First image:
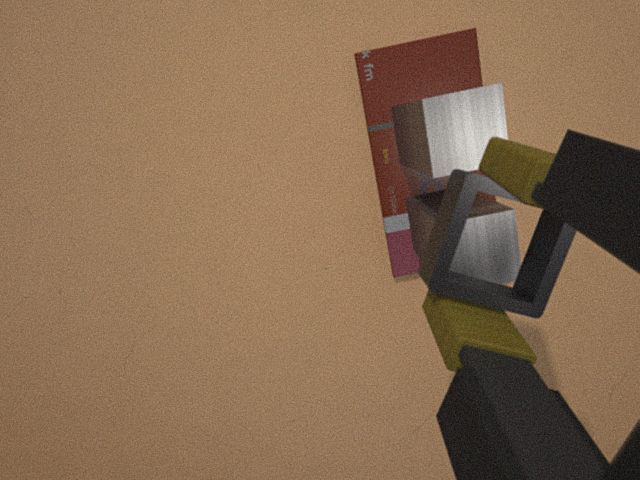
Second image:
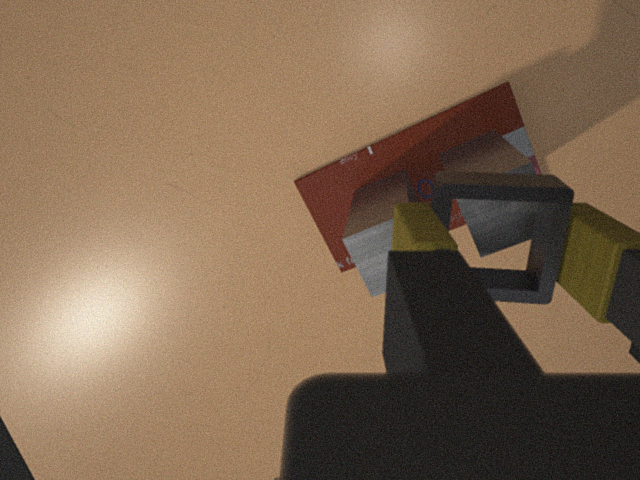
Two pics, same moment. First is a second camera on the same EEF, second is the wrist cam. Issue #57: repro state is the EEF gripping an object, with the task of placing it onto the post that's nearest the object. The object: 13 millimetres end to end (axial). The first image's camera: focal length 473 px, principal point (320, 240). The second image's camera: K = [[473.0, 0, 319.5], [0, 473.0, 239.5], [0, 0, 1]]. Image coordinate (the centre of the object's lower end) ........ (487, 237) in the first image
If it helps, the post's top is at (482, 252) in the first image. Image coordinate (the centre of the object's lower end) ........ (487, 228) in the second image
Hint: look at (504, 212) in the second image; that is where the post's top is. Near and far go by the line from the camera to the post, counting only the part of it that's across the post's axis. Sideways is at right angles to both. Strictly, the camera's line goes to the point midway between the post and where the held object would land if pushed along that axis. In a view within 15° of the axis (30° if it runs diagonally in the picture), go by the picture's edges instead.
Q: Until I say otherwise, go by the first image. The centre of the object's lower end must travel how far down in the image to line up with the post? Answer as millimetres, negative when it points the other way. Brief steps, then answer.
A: Leading end at (487, 237), post at (482, 252)
Gap along the axis ≈ 6.4 mm
Pushed straight on, it lands at (479, 232)
Its miss has a component of 20.4 px up in the image
Scale that way ≈ 3.32 px/mm
Offset = 20.4 / 3.32 = 6.1 mm
Final answer: 6.1
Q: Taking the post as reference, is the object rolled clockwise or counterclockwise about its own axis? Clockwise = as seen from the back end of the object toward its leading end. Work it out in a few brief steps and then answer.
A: Across its leading end, its midline runs from (468, 289) to (507, 182)
Matched to the post, that would run from (493, 289) to (480, 181)
So it's rolled about 27° clockwise
Final answer: Clockwise
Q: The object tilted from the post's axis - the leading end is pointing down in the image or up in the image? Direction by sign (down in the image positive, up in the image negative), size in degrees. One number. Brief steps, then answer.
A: Leading end at (487, 237)
10 mm back along its center line: (501, 246)
If it were straight, that would be at (501, 246)
The difference has a component of 0.0 px up in the image
At about 3.77 px/mm, that's 0.0 / 3.77 = 0.0 mm
Its back end leans asin(0.0 / 10) = 0° that way
Final answer: 0
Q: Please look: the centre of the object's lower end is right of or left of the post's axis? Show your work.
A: Leading end at (487, 237), post at (482, 252)
Gap along the axis ≈ 6.4 mm
Pushed straight on, it lands at (479, 232)
Its miss has a component of 4.2 px left
Scale that way ≈ 3.39 px/mm
Offset = 4.2 / 3.39 = 1.2 mm
Final answer: Left
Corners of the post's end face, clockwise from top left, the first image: (440, 224), (515, 209), (522, 279), (450, 294)
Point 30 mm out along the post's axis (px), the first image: (527, 286)
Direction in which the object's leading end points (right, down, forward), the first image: [-0.02, -0.24, 0.97]
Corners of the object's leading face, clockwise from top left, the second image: (434, 170), (558, 174), (537, 282), (424, 275)
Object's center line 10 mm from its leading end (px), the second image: (494, 242)
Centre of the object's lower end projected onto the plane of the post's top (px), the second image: (483, 220)
